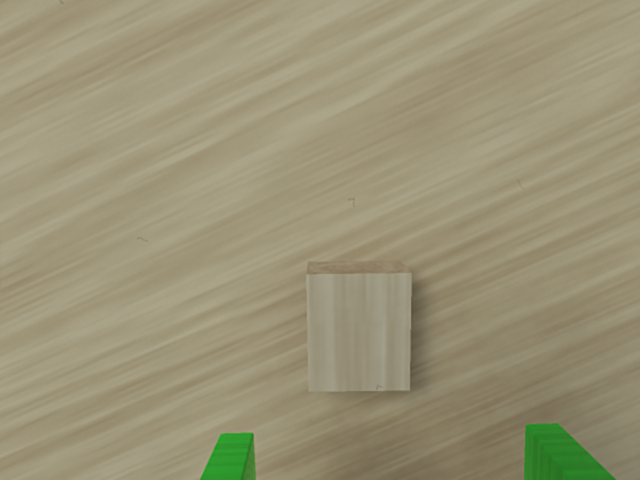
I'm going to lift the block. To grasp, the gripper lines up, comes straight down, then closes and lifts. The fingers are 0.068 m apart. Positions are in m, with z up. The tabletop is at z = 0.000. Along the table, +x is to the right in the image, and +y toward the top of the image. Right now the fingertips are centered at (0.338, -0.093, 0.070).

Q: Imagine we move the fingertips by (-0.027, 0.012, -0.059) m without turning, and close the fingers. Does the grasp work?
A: No.

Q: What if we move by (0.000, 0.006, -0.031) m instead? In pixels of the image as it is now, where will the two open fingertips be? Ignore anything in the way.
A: (267, 384) and (485, 377)

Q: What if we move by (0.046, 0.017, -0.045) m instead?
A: (407, 336) and (609, 329)
